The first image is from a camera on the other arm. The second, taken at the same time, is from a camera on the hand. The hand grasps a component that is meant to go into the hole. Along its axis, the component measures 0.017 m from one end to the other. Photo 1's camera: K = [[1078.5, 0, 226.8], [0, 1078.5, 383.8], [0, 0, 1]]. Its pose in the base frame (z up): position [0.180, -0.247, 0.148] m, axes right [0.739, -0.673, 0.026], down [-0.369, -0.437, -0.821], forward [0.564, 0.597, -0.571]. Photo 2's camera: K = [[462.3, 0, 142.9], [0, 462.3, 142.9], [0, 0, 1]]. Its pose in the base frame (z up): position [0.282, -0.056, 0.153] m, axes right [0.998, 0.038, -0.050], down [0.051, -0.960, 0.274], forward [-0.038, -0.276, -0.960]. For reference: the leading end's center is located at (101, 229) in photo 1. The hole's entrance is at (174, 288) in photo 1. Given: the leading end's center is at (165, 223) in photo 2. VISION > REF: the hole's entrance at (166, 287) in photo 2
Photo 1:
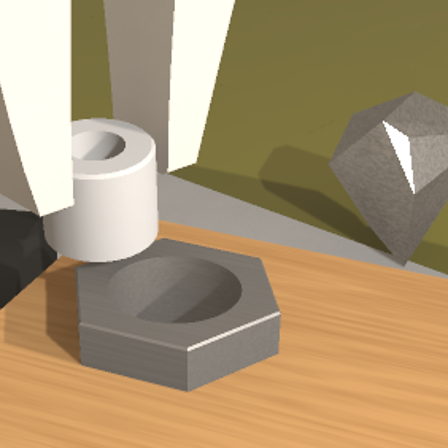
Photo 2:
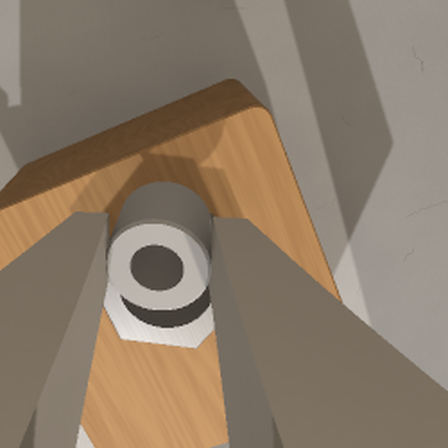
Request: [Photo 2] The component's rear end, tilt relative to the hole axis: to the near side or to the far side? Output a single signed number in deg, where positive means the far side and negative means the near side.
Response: 4

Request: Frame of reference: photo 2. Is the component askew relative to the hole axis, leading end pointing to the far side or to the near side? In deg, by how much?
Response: 4 degrees to the near side

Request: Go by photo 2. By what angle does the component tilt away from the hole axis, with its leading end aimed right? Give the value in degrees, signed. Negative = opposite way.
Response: 5

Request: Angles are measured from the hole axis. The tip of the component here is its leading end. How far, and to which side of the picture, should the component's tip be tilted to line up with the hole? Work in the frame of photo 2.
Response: 5° to the left

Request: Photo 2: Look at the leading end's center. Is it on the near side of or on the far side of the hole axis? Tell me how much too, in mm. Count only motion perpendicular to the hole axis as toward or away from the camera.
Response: 19.2 mm to the near side

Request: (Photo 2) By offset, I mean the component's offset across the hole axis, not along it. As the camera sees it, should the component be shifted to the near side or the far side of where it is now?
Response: the far side

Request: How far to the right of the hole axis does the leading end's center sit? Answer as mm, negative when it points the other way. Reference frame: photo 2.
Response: -0.4

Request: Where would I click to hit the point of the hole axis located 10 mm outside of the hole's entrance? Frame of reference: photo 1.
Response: (174, 236)

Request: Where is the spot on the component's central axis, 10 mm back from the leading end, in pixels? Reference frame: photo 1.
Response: (98, 181)

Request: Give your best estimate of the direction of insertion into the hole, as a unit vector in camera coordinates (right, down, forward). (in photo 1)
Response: [-0.03, 0.82, 0.57]

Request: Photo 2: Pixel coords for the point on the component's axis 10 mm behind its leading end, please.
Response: (160, 247)

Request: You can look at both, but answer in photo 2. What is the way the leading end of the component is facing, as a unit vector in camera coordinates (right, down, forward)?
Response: [0.14, -0.34, 0.93]

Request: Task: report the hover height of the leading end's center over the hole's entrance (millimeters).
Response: 4.3

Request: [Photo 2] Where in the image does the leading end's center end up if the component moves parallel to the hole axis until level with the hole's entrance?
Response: (165, 215)

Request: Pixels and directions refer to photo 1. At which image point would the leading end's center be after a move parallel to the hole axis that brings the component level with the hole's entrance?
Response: (102, 250)

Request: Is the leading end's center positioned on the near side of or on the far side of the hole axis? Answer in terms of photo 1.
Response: Far side

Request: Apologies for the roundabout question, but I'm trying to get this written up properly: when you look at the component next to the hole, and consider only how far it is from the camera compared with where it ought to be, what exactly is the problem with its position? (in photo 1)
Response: It's too far from the camera
